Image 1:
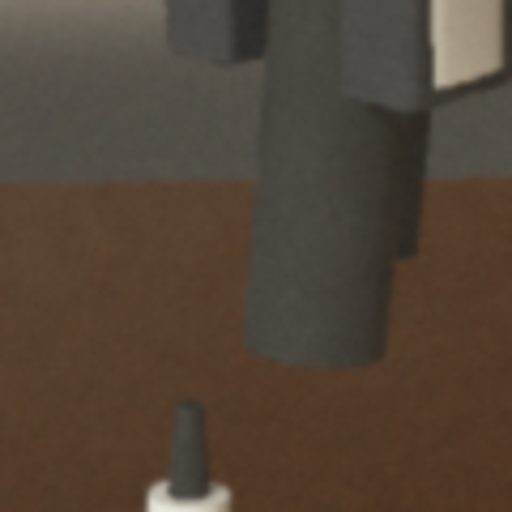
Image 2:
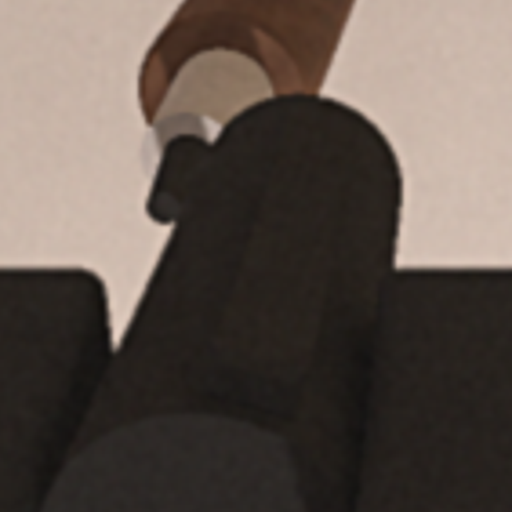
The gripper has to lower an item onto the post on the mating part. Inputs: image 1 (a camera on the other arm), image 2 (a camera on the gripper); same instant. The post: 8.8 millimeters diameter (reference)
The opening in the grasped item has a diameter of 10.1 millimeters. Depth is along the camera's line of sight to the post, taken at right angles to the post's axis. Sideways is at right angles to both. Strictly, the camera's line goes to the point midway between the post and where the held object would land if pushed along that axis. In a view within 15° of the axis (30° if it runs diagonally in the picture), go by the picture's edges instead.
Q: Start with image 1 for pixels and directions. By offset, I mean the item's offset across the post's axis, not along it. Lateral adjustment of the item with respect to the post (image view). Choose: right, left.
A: Left
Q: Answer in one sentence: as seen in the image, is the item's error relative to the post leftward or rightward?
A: Its error is rightward.
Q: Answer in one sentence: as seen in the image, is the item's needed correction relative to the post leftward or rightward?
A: Its needed correction is leftward.
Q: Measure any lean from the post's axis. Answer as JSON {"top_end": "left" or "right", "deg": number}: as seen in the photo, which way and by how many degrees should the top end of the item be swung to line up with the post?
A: {"top_end": "left", "deg": 4}
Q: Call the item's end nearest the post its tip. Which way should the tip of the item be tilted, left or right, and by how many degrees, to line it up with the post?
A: Right, 4 degrees
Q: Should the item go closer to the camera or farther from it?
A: Farther
